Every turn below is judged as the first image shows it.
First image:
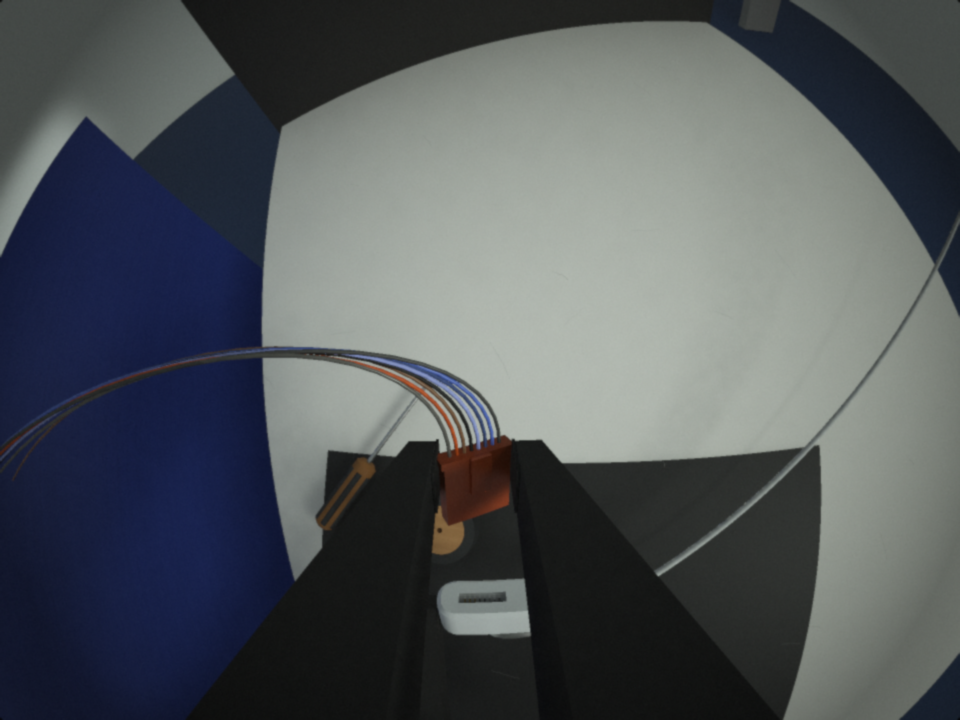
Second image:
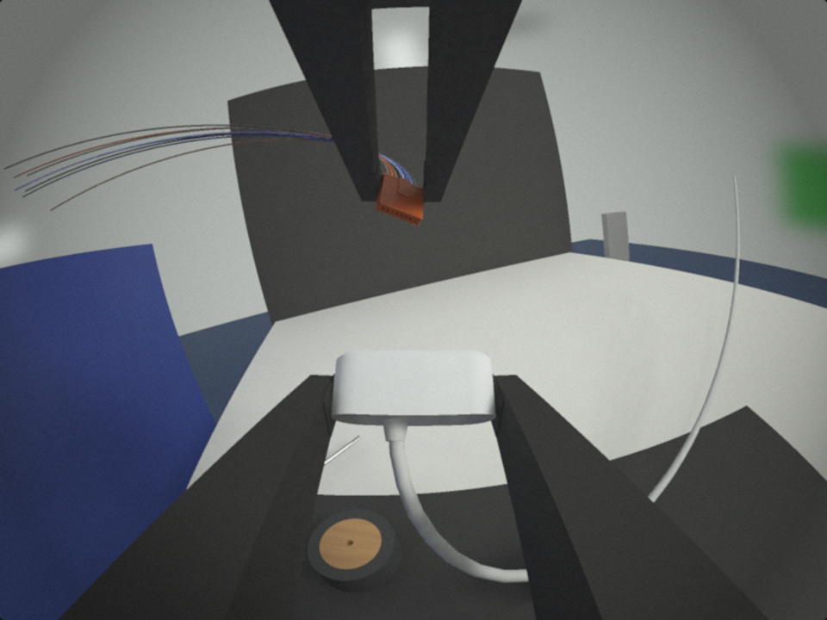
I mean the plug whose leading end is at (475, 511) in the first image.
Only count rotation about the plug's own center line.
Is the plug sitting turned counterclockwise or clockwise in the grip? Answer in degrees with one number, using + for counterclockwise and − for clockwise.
27
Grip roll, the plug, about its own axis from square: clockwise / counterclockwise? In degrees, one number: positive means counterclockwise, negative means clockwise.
27
